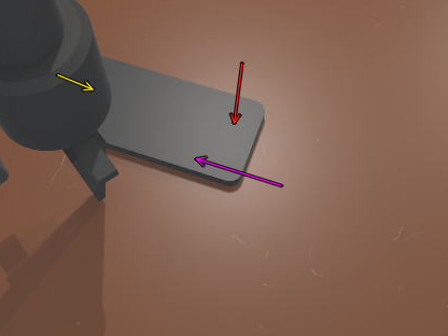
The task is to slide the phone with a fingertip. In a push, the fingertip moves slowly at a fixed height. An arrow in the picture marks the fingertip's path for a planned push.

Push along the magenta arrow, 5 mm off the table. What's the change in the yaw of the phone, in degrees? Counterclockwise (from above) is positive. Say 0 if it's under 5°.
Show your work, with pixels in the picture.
The push goes from (281, 185) to (196, 158).
In the picture, it goes mostly left.
The center of mass is at (161, 118).
The push's line passes below the center of mass.
Pushing left, below the center of mass, turns it clockwise.
Answer: -9
